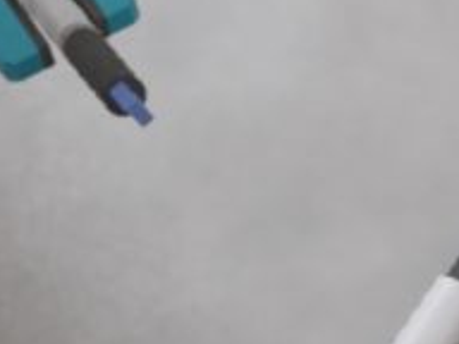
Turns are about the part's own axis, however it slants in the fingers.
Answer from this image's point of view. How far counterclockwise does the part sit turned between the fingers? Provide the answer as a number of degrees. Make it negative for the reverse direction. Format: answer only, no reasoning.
+17
